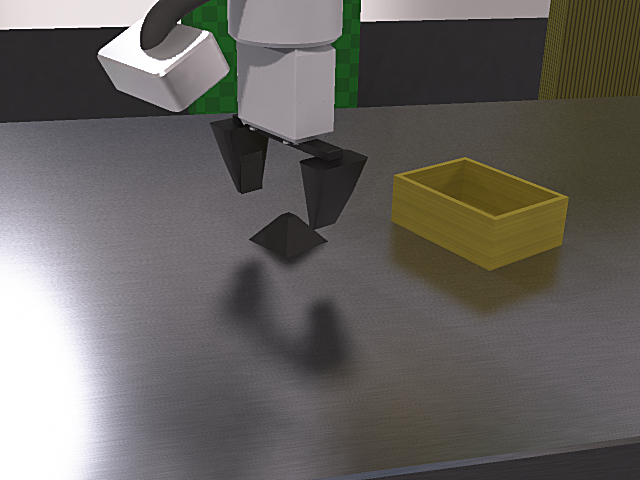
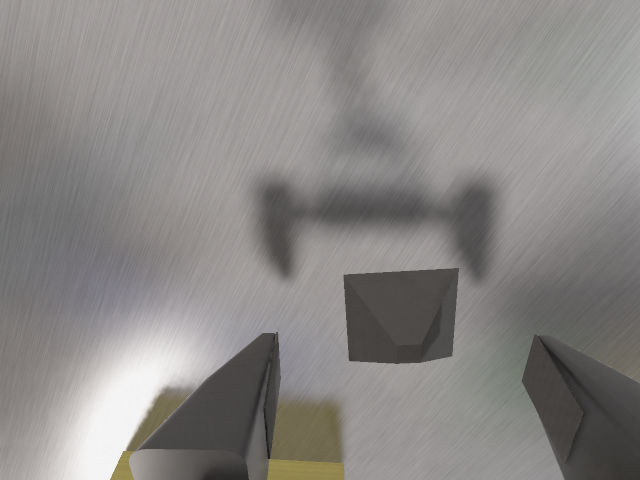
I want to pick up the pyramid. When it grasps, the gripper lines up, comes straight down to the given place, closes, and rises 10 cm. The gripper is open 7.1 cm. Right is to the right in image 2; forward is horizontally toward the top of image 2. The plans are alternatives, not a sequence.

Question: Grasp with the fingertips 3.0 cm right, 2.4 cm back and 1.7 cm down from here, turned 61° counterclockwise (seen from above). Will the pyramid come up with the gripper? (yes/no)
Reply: no

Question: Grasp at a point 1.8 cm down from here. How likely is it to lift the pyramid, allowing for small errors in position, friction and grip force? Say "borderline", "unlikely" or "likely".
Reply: unlikely
